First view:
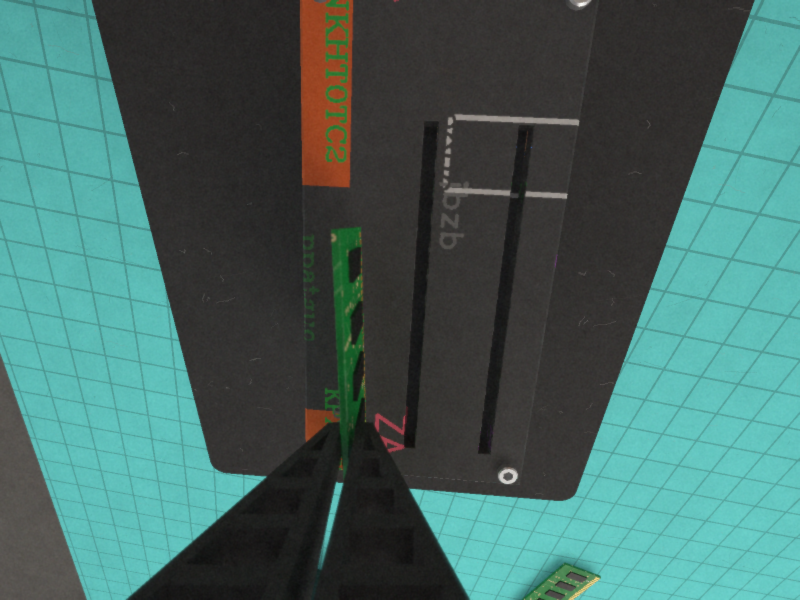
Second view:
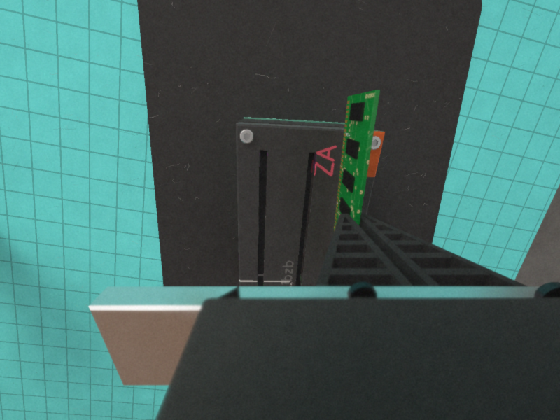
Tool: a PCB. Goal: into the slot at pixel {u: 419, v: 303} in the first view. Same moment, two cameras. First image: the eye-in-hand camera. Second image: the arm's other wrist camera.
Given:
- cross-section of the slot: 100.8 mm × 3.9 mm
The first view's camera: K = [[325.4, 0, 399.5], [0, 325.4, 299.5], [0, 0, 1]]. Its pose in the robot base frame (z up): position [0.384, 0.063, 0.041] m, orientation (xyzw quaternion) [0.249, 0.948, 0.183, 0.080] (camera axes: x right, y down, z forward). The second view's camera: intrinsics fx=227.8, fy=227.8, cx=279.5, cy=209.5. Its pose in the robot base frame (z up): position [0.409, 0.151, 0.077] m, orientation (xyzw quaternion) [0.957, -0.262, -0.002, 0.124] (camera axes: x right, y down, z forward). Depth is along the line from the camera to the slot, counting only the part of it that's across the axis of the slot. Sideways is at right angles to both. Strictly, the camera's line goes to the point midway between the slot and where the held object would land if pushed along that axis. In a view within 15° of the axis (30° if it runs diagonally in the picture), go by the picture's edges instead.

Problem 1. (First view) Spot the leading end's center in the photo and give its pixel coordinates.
(362, 388)
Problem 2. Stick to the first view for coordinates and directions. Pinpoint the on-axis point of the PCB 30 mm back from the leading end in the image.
(347, 454)
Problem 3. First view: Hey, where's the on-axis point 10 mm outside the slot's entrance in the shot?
(419, 311)
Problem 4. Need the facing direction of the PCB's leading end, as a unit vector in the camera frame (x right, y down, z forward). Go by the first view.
[0.00, -0.23, 0.97]
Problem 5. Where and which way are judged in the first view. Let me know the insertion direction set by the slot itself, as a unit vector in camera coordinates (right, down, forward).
[0.05, -0.22, 0.97]
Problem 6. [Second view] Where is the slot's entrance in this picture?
(303, 238)
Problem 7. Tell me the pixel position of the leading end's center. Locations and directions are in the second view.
(338, 197)
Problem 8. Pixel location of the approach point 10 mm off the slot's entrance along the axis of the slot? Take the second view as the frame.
(306, 247)
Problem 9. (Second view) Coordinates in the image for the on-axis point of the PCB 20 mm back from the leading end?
(348, 212)
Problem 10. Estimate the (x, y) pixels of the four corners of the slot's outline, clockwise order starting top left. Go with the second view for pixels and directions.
(309, 153), (316, 153), (299, 301), (293, 301)
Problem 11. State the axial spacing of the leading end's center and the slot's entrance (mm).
4 mm
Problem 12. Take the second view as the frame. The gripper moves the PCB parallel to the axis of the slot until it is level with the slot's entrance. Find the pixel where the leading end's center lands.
(336, 195)
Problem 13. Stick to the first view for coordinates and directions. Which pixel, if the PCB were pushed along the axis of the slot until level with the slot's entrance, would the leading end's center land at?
(364, 382)
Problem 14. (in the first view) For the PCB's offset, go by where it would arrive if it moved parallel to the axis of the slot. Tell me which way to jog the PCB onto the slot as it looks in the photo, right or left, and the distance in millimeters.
Right, 11 millimeters
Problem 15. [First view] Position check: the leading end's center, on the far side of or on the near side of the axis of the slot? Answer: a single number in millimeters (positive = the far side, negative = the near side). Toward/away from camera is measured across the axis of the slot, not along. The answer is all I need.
30
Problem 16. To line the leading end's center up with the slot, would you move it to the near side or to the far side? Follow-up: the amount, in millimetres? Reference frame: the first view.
near side, 30 mm
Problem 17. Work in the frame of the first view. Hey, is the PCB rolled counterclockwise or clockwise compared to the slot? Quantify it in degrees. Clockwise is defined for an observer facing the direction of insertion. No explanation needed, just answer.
counterclockwise, 3.1°
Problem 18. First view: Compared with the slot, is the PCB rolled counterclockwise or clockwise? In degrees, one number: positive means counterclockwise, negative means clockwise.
3.1
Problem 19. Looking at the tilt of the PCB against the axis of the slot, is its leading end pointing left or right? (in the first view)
left
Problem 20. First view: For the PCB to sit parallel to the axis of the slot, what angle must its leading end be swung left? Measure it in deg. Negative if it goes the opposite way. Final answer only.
-3.0
